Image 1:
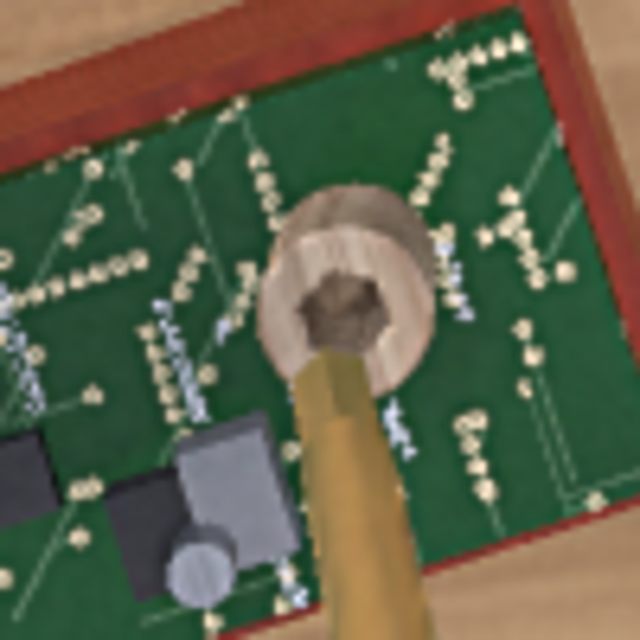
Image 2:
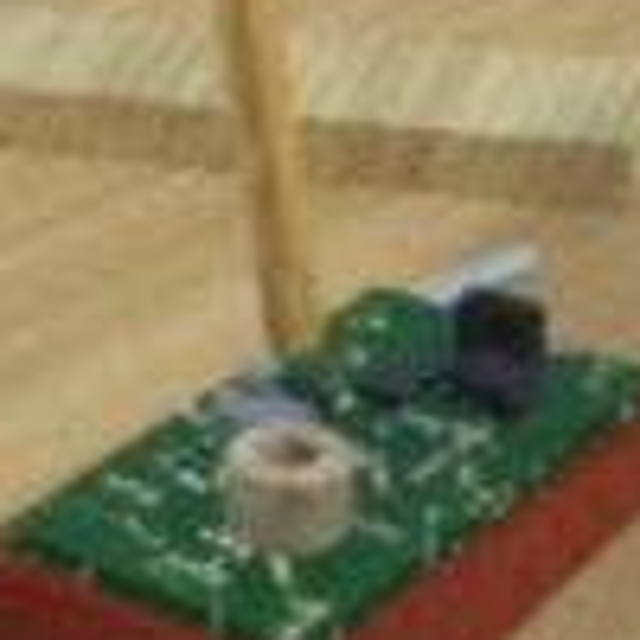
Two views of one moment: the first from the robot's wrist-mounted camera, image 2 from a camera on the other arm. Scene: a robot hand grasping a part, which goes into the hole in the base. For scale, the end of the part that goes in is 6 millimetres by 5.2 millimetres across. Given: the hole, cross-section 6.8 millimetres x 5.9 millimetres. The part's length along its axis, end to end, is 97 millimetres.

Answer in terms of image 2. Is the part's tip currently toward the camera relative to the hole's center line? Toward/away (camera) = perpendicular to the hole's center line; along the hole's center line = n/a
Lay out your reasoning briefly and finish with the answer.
Image 2: tip at (297, 342), hole at (289, 451)
Image 1: tip at (330, 387), hole at (344, 317)
Let g be the gap along the axis, d the offset away from image 2's camera, and s the offset to the right in image 2
s ≈ 0.4 mm
In image 2 it looks 10.4 mm out along the axis: 0.87 g + 0.49 d = 10.4
In image 1 it looks 4.4 mm out along the axis: 0.42 g + 0.81 d - 0.4 s = 4.4
Solving: g = 12.4 mm, d = -0.8 mm
Answer: Yes

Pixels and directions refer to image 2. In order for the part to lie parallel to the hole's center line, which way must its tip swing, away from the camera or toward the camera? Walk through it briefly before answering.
If it were straight, the part would be seen about 63° from end-on
It's seen about 57° from end-on
Its rear end leans 63 - 57 = 6° toward the camera, so its tip points away from the camera
Answer: Toward

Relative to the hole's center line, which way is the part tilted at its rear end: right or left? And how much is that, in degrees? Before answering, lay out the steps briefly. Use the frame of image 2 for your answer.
Tip at (297, 342)
30 mm back along its center line: (253, 56)
If it were straight, that would be at (310, 36)
The difference has a component of 55.8 px left
At about 11.33 px/mm, that's 55.8 / 11.33 = 4.9 mm
Its rear end leans asin(4.9 / 30) = 9° that way, so its tip points right
Answer: Left, 9 degrees
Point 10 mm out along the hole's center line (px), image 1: (331, 383)
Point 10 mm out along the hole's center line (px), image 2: (292, 361)
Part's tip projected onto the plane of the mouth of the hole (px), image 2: (292, 455)
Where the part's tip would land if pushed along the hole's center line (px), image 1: (347, 305)

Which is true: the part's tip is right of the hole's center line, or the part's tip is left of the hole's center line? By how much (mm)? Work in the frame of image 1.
0.0 mm
